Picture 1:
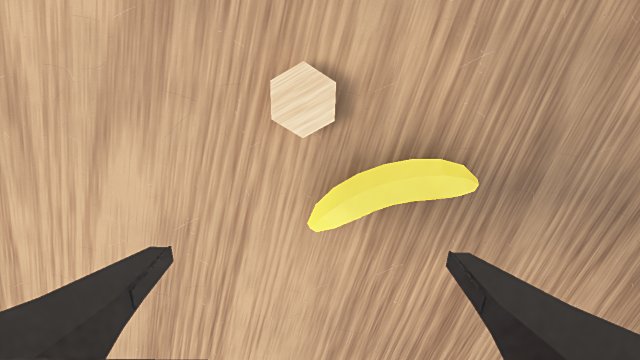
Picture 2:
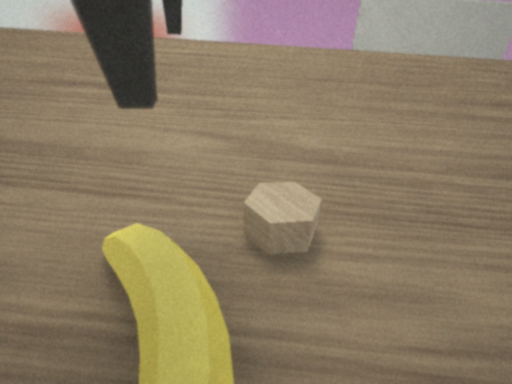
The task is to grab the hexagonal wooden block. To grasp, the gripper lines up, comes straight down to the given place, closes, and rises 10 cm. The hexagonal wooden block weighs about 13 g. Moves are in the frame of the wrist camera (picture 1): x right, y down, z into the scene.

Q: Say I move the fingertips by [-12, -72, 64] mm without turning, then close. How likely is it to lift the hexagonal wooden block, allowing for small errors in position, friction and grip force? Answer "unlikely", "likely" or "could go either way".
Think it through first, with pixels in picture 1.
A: Open fingertips: [207, 106] and [380, 112]
Their height above the table: 7 mm
Way in: clear.
The fingers overlap it by 13 mm from their tips.
Width at the pads: 35 mm
Once gripped, the pads press on it head-on.
Weight: about 13 g
Center of mass: [303, 100], 6 mm horizontally from the middle of where it's gripped
The pads can hold that.
Answer: likely

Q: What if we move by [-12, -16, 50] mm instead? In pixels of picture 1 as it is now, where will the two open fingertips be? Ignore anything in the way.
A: [198, 202] and [387, 206]

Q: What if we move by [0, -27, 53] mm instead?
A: [221, 182] and [405, 186]
